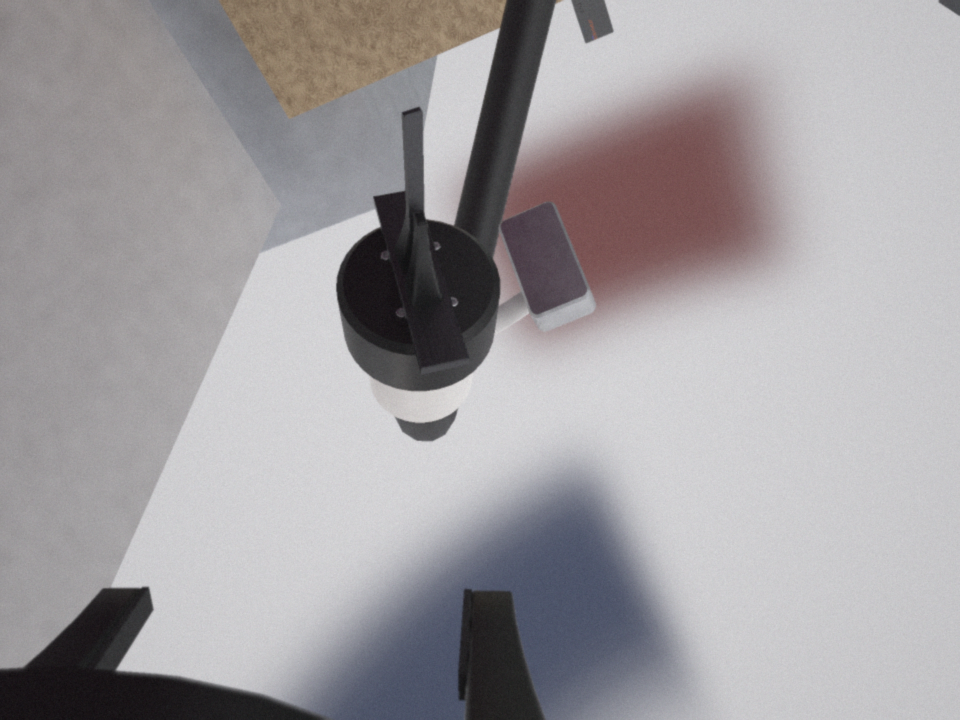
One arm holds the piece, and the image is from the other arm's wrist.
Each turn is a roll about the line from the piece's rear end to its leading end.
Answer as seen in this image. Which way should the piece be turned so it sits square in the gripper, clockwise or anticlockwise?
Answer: clockwise
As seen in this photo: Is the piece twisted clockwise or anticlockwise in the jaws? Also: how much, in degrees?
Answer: anticlockwise, 11 deg
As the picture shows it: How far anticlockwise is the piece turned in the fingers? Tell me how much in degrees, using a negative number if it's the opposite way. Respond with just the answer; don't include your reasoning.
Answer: 11
